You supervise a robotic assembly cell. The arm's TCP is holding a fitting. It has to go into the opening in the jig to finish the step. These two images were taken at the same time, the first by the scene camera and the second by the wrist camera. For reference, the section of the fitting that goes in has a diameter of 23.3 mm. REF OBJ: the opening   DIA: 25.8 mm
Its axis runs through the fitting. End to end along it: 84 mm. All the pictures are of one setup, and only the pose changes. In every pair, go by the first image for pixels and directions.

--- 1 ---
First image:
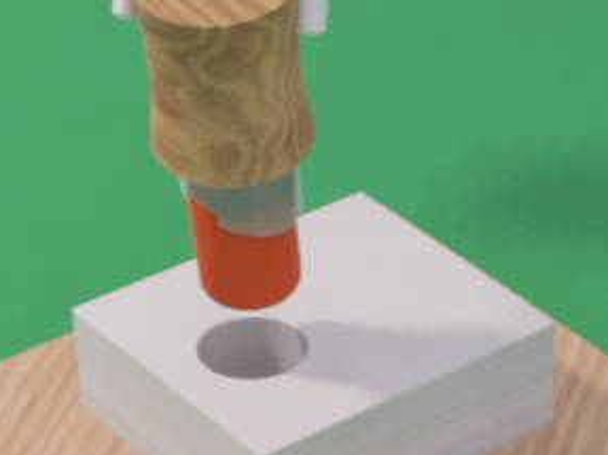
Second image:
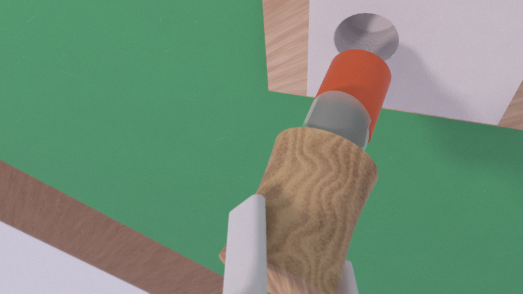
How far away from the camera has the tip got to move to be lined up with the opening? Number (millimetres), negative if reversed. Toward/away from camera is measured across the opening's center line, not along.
0
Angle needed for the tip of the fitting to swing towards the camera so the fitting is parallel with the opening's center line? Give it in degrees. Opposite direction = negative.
10

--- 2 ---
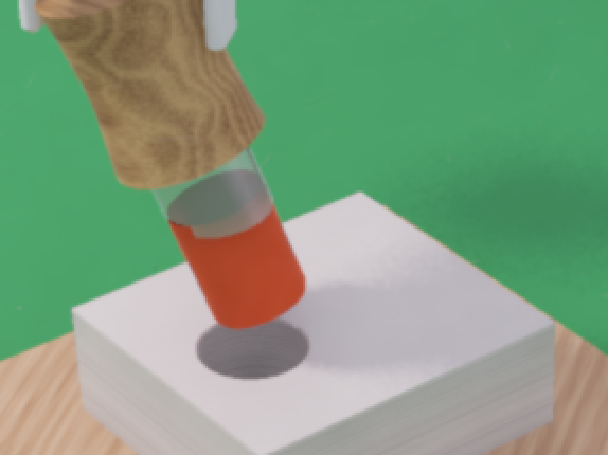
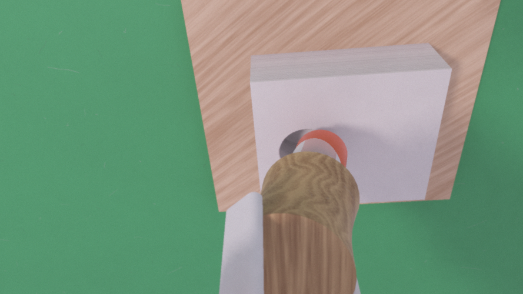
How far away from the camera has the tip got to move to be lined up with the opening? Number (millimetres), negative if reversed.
-7
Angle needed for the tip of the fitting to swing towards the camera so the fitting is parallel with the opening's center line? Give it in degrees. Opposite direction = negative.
-5
